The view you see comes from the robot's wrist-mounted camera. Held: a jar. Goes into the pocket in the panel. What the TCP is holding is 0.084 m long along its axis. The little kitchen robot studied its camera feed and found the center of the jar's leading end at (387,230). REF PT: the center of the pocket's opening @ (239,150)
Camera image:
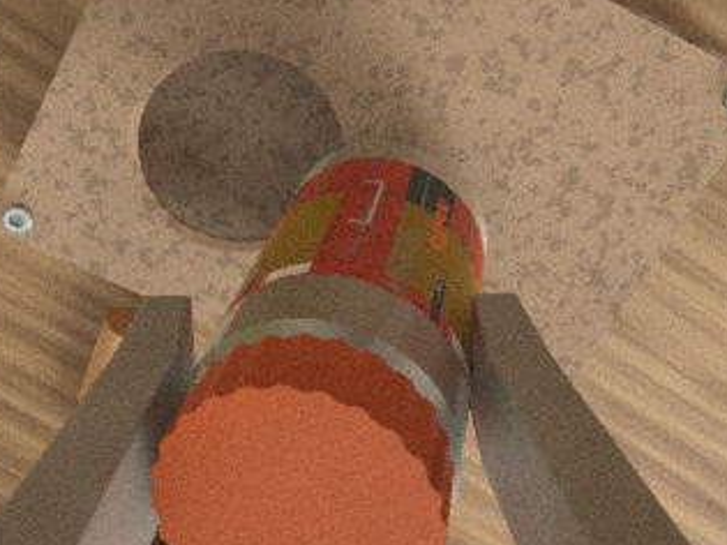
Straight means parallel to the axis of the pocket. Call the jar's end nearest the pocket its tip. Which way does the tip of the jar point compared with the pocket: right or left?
Right
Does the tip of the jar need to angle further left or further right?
Further left
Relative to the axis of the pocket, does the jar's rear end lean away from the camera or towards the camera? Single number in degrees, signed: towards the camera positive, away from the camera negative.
-1
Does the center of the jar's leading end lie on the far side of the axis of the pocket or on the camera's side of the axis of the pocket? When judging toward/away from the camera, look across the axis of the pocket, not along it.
far side
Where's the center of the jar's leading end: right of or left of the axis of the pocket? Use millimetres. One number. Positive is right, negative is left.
+32
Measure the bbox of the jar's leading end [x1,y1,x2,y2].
[300, 147, 476, 309]
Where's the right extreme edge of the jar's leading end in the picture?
(476,242)
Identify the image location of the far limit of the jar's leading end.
(382,308)
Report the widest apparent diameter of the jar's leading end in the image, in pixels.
179
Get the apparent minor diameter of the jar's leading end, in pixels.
158
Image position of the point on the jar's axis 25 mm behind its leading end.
(367,290)
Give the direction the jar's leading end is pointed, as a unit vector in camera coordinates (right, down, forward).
[0.20, -0.29, 0.94]
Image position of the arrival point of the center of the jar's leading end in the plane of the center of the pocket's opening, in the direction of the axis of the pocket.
(385,220)
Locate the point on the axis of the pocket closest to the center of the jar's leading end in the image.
(237,159)
